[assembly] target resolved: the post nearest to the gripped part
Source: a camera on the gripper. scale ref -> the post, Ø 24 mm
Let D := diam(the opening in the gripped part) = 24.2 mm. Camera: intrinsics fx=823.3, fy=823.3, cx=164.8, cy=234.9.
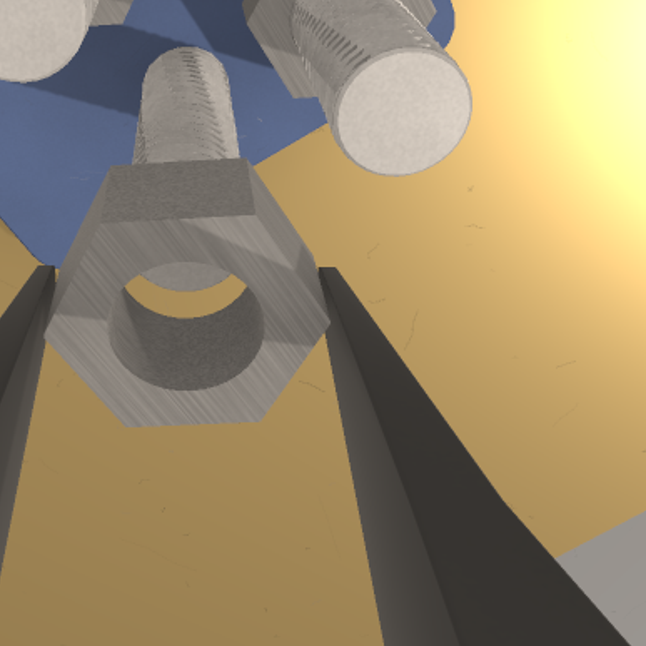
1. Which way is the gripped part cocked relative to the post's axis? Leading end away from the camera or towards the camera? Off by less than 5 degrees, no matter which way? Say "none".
none

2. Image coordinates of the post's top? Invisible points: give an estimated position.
(185, 240)

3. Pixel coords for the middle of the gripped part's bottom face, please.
(185, 261)

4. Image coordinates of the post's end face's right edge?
(244, 241)

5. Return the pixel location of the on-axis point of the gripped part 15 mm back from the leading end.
(185, 309)

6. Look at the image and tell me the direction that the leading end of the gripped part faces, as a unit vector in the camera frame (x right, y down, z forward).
[0.02, -0.49, 0.87]

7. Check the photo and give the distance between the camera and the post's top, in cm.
15.1 cm

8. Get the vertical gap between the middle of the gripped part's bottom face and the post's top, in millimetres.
7.3

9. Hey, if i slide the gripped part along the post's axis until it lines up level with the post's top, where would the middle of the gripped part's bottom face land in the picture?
(185, 240)
